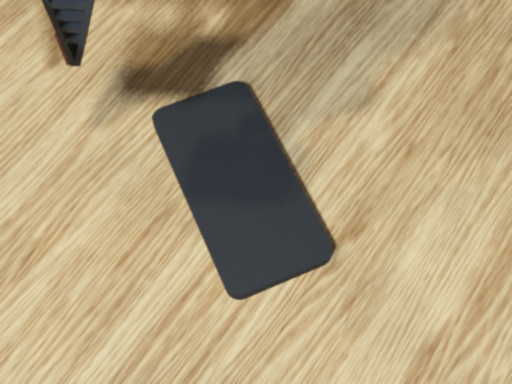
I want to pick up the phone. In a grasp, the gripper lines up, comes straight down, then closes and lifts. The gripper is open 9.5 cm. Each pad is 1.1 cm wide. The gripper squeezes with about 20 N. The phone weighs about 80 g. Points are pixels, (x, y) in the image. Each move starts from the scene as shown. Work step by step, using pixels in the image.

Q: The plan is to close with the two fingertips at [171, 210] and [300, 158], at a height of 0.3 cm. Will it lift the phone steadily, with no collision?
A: Way in: clear.
The fingers overlap it by 0.6 cm from their tips.
Width at the pads: 7.2 cm
Once gripped, the pads press on it head-on.
Weight: about 80 g
Center of mass: [237, 182], 0.1 cm horizontally from the middle of where it's gripped
The pads can hold that.
Answer: Yes

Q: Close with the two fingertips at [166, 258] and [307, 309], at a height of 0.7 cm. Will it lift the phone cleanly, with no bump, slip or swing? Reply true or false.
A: Way in: clear.
The fingers overlap it by 0.3 cm from their tips.
They meet a corner or a slope.
That's too steep for friction to hold.
Answer: false

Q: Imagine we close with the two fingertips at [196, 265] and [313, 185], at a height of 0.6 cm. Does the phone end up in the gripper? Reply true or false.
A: Way in: clear.
The fingers overlap it by 0.3 cm from their tips.
Width at the pads: 7.7 cm
Once gripped, the pads press on it about 15° from head-on.
Weight: about 80 g
Center of mass: [237, 182], 3.4 cm horizontally from the middle of where it's gripped
The pads can hold that.
Answer: true

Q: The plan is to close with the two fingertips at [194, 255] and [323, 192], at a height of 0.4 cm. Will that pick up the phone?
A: Way in: clear.
The fingers overlap it by 0.5 cm from their tips.
Width at the pads: 7.3 cm
Once gripped, the pads press on it head-on.
Weight: about 80 g
Center of mass: [237, 182], 3.4 cm horizontally from the middle of where it's gripped
The pads can hold that.
Answer: Yes.

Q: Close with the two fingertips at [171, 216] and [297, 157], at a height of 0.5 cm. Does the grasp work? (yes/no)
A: Way in: clear.
The fingers overlap it by 0.4 cm from their tips.
Width at the pads: 7.3 cm
Once gripped, the pads press on it about 5° from head-on.
Weight: about 80 g
Center of mass: [237, 182], 0.2 cm horizontally from the middle of where it's gripped
The pads can hold that.
Answer: yes

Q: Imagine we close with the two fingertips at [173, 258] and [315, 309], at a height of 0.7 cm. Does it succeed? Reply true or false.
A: Way in: clear.
The fingers overlap it by 0.2 cm from their tips.
They meet a corner or a slope.
That's too steep for friction to hold.
Answer: false
